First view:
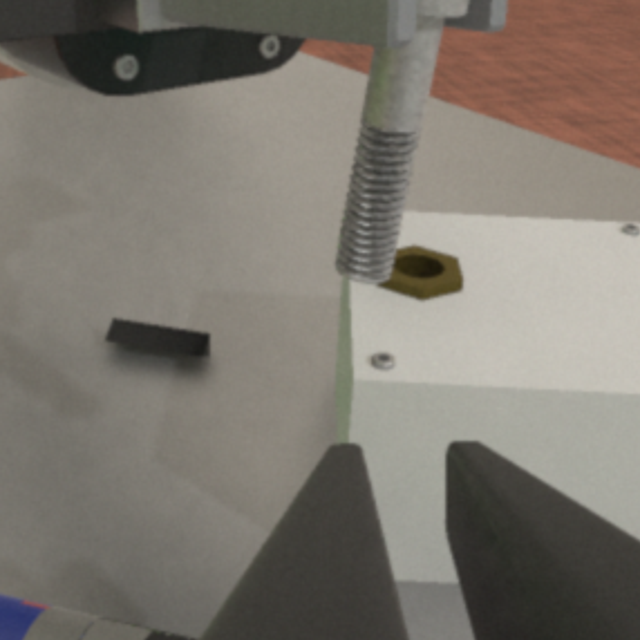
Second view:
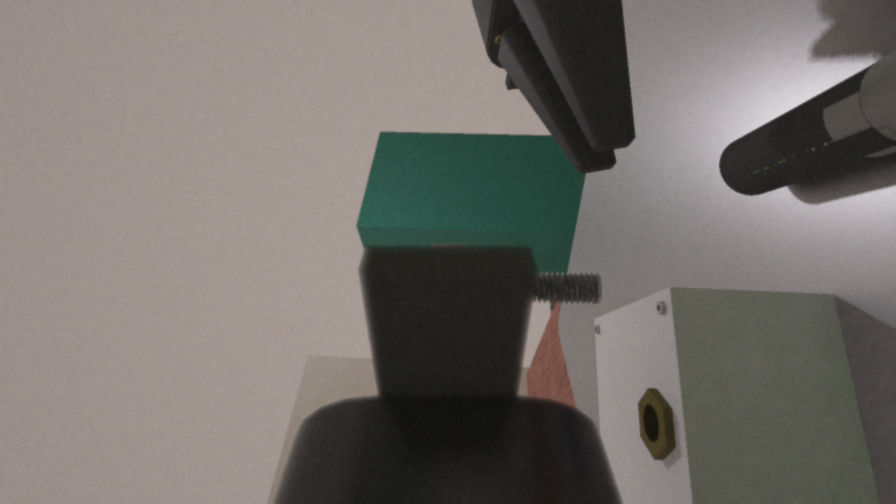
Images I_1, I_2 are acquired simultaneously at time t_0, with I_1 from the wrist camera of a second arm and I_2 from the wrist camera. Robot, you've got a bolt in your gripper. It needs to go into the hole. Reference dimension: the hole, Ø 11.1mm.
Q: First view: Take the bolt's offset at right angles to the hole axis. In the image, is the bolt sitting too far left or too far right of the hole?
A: Left
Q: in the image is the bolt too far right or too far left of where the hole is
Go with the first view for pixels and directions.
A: too far left
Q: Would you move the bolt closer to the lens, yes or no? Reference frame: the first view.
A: No
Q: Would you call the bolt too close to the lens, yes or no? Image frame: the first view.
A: Yes
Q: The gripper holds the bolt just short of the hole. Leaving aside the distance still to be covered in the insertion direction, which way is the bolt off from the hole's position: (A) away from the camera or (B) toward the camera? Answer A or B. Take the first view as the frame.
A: B
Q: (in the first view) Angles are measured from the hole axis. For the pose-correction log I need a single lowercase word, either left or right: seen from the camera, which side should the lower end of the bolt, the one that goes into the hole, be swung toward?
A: right
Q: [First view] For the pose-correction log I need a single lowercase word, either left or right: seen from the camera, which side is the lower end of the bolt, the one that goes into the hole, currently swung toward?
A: left
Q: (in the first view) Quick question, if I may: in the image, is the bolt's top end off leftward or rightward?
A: It is off 6° rightward.
